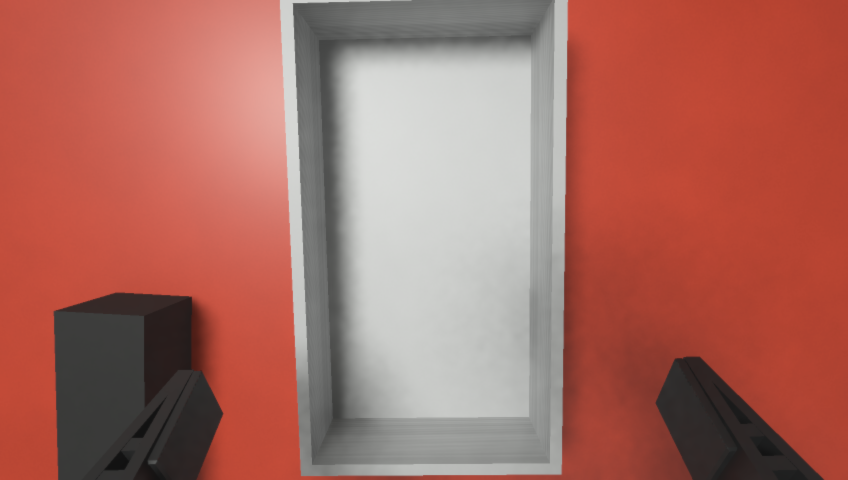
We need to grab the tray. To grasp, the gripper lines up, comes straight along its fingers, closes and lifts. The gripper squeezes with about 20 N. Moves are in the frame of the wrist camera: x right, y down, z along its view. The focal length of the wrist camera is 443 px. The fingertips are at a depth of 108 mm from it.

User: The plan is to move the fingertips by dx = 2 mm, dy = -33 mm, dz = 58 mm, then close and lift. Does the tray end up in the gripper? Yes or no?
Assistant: Yes

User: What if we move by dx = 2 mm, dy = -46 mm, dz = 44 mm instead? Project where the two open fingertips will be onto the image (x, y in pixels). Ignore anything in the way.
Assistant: [281, 214] and [601, 203]

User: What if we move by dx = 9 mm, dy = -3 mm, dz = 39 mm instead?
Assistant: [296, 344] and [628, 335]

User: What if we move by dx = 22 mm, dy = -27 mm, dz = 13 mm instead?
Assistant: [316, 277] and [719, 265]

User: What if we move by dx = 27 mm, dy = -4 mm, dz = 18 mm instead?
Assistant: [337, 356] and [723, 345]

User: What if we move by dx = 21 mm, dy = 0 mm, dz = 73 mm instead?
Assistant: [349, 331] and [619, 323]
